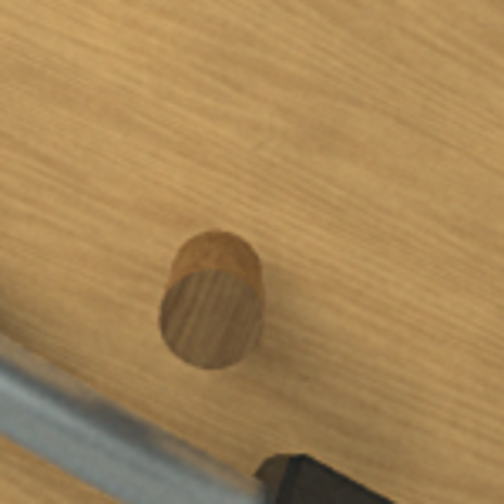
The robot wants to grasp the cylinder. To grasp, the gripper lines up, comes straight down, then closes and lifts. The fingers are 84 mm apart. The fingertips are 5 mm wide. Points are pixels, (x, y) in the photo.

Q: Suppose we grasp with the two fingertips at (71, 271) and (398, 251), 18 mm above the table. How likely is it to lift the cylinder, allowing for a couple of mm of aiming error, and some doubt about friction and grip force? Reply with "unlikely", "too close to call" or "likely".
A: too close to call
